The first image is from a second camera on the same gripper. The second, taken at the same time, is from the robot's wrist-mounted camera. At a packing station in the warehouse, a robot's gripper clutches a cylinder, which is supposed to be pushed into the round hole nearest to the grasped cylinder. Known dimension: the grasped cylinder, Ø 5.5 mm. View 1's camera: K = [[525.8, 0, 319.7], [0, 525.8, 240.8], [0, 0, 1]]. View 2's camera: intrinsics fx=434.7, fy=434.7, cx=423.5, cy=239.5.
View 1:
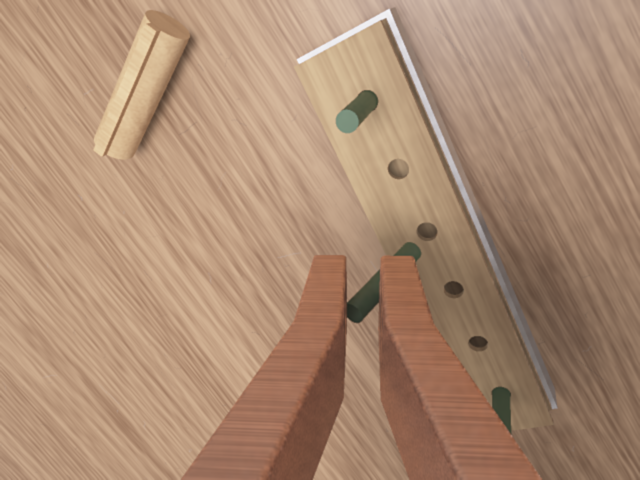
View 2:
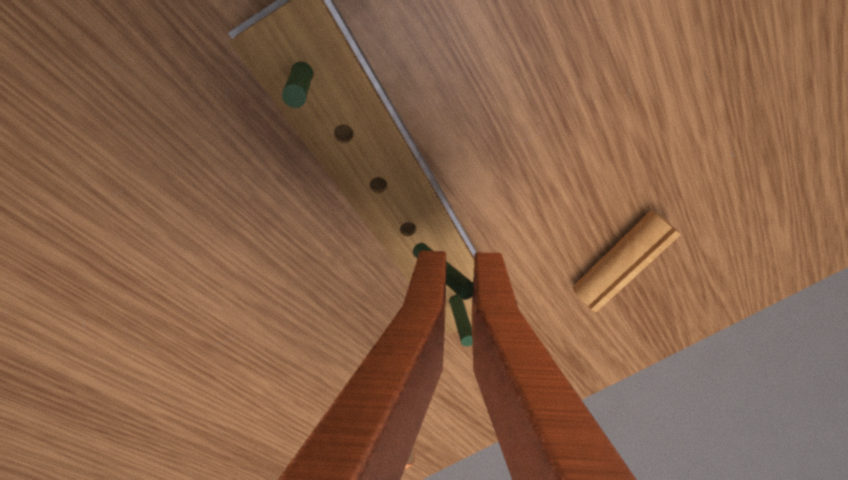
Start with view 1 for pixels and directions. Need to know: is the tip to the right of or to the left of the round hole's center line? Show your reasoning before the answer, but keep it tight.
Tip at [412, 250], round hole at [426, 231]
Gap along the axis ≈ 13.0 mm
Pushed straight in, it lands at [418, 230]
Its miss has a component of 8.7 px to the left
Scale that way ≈ 3.54 px/mm
Offset = 8.7 / 3.54 = 2.5 mm
Answer: left
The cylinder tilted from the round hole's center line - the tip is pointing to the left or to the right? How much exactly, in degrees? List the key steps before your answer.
Tip at [412, 250]
20 mm back along its center line: [372, 292]
If it were straight, that would be at [400, 289]
The difference has a component of 26.4 px to the left
At about 4.23 px/mm, that's 26.4 / 4.23 = 6.2 mm
Its tail end leans asin(6.2 / 20) = 18° that way, so its tip points to the right
Answer: right, 18 degrees
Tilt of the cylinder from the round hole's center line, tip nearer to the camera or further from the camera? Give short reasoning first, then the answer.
Tip at [412, 250]
20 mm back along its center line: [372, 292]
If it were straight, that would be at [400, 289]
The difference has a component of 14.2 px further from the camera
At about 3.51 px/mm, that's 14.2 / 3.51 = 4.0 mm
Its tail end leans asin(4.0 / 20) = 12° that way, so its tip points nearer to the camera
Answer: nearer
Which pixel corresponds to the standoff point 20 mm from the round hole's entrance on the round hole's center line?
[418, 264]
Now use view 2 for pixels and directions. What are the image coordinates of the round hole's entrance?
[408, 229]
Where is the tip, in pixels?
[419, 250]
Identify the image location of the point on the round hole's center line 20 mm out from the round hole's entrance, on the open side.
[415, 263]
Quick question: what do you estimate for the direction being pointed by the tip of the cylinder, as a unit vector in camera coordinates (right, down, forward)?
[-0.47, -0.37, 0.80]
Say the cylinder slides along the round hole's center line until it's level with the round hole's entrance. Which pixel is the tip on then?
[415, 228]
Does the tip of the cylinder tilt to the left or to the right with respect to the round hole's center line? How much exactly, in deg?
left, 21 degrees
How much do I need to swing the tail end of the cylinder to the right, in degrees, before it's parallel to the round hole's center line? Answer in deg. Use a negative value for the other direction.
-21
